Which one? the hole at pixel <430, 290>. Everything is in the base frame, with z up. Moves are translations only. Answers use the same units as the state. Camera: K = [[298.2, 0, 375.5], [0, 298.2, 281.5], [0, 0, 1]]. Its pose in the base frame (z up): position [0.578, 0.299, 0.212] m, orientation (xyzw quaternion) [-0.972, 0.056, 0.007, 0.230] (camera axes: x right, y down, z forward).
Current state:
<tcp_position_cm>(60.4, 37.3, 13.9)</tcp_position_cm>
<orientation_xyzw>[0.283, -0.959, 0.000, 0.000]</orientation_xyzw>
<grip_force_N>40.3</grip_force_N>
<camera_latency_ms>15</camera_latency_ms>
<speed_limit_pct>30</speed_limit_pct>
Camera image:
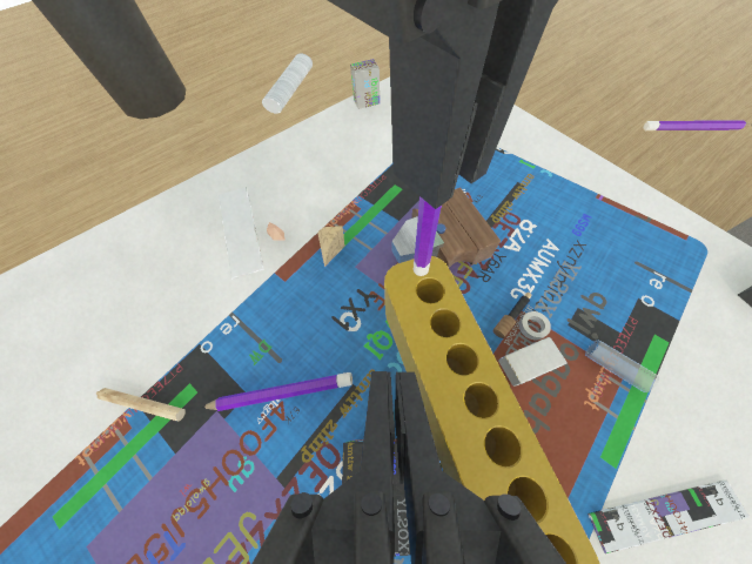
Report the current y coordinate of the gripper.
37.3

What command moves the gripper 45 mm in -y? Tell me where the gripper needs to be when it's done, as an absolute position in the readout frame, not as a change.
(60.4, 32.8, 13.9)
